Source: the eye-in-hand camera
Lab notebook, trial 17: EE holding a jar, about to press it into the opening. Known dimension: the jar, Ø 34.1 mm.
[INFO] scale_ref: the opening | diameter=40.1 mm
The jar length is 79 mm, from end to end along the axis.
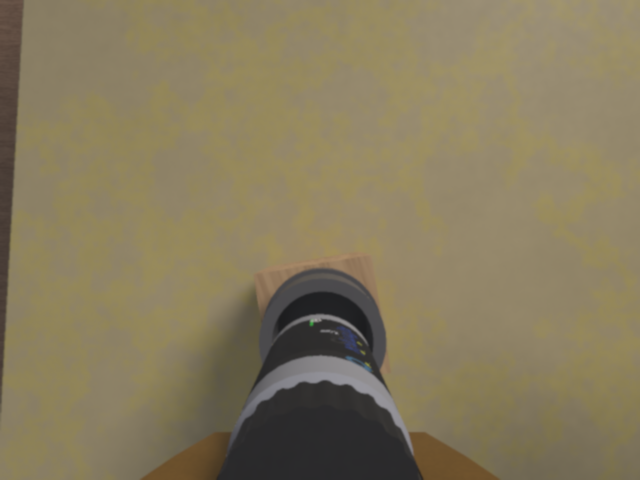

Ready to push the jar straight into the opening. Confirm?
Yes. It's lined up and straight, so push it straight in.
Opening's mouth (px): (322, 342)
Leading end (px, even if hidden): (319, 365)
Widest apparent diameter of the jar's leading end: 92 px
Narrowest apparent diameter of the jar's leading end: 92 px
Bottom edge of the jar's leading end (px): (319, 412)
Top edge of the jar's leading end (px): (319, 319)
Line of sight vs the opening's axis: 13 degrees
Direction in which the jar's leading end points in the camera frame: [0.00, 0.00, 1.00]
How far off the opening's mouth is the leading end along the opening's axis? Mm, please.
Hard to tell from nearly end-on: probably 27 to 46 mm. A side view would help.
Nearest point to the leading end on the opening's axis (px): (323, 363)
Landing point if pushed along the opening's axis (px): (319, 344)
